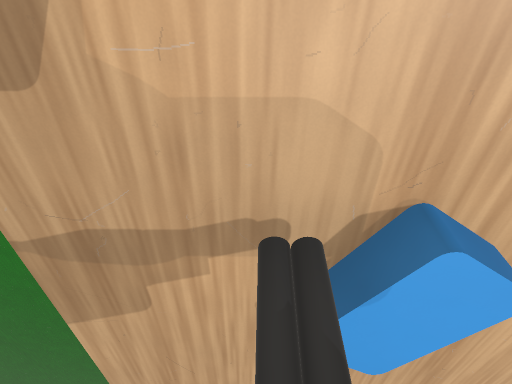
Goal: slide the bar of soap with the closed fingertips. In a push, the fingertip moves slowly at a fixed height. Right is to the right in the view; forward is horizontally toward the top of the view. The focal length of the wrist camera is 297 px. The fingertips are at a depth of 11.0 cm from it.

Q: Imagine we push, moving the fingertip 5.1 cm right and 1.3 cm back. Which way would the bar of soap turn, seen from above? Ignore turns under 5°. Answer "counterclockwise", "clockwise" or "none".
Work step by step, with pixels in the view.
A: The push goes from (289, 248) to (415, 273).
In the view, it goes mostly right.
The center of mass is at (395, 301).
The push's line passes above the center of mass.
Pushing right, above the center of mass, turns it clockwise.
Answer: clockwise
